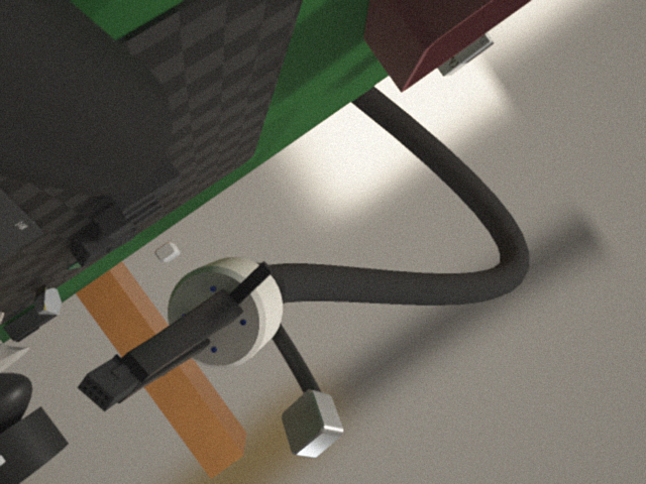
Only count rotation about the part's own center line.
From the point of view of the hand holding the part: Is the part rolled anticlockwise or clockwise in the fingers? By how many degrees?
clockwise, 8.2°
